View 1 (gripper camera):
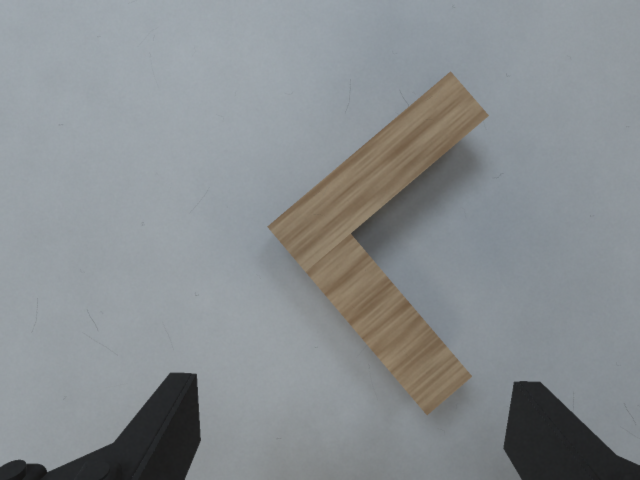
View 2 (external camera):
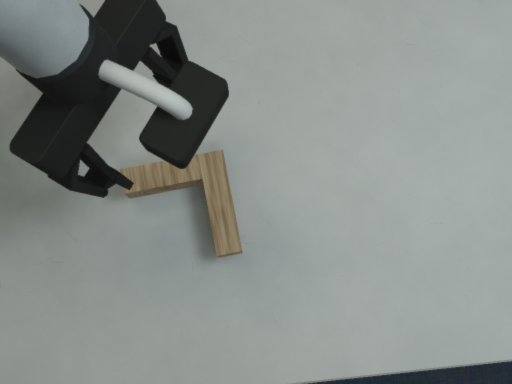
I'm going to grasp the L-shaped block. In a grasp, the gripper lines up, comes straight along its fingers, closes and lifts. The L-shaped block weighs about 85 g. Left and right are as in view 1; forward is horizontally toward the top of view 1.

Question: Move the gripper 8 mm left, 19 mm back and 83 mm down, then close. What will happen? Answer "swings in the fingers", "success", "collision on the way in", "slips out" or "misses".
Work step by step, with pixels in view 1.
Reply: Open fingertips: (235, 376) and (408, 380)
Their height above the table: 2 mm
Way in: a finger hits the L-shaped block at (426, 414).
Answer: collision on the way in
